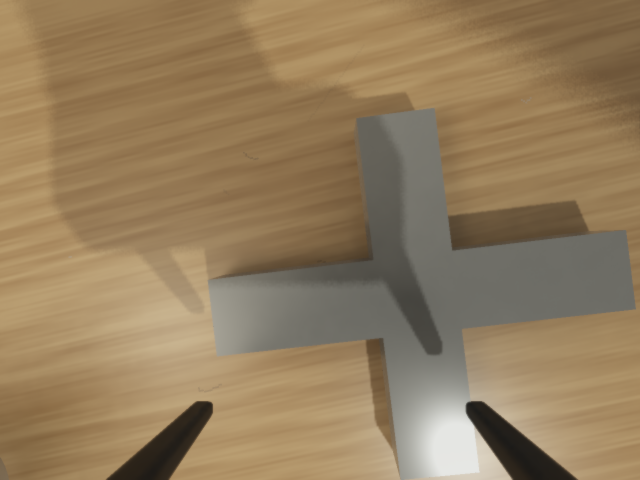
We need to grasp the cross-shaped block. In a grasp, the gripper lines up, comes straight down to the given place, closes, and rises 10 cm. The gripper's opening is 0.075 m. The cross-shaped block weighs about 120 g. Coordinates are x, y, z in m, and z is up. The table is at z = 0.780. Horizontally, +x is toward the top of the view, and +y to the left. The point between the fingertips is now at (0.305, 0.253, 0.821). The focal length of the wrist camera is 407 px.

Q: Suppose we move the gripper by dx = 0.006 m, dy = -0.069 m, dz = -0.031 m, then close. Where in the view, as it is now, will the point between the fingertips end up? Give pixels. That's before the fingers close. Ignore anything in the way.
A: (524, 360)

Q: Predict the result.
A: A finger hits the cross-shaped block on the way in.
